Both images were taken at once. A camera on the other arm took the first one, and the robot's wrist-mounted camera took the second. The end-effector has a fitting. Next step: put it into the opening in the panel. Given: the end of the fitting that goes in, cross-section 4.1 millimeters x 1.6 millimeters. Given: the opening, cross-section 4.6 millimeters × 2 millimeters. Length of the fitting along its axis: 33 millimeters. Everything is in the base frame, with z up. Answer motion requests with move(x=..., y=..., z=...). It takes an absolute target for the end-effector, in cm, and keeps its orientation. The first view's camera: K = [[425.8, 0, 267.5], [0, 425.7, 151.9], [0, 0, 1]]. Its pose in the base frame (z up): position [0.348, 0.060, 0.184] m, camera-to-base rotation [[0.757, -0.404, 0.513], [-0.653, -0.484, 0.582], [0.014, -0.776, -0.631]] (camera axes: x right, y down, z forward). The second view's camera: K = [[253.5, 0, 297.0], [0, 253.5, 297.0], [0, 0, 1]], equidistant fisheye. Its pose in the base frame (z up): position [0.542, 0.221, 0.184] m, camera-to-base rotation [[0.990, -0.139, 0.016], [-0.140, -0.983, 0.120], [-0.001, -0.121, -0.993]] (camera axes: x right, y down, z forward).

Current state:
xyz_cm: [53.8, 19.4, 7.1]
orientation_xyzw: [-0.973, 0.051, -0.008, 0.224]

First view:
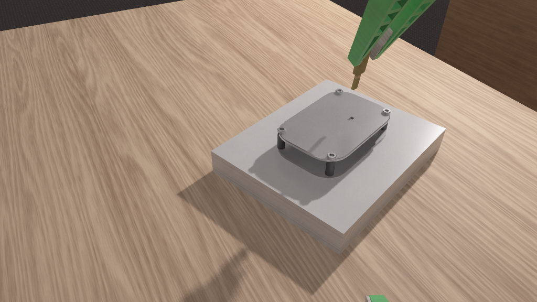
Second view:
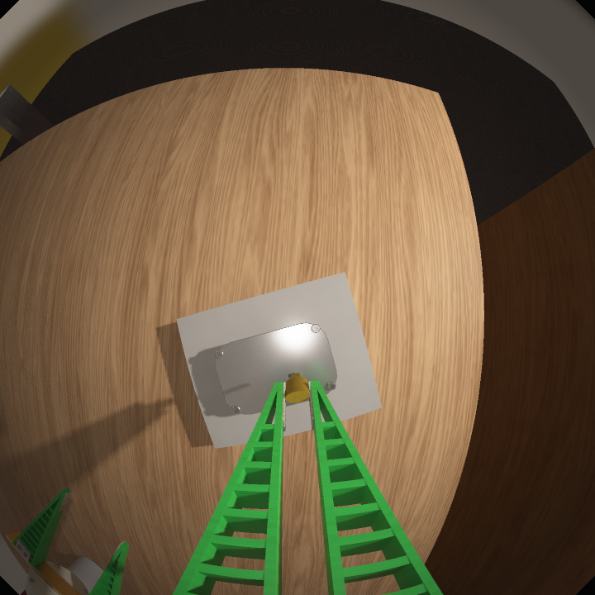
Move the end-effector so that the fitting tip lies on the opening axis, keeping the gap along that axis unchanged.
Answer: move(x=53.5, y=19.0, z=7.1)
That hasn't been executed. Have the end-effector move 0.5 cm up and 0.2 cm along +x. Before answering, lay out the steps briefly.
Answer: Now at [53.8, 19.4, 7.1]
Move by [0.2, 0.0, 0.5]
x: 53.8 + 0.2 = 54.0
y: 19.4 + 0.0 = 19.4
z: 7.1 + 0.5 = 7.6
=> move(x=54.0, y=19.4, z=7.6)
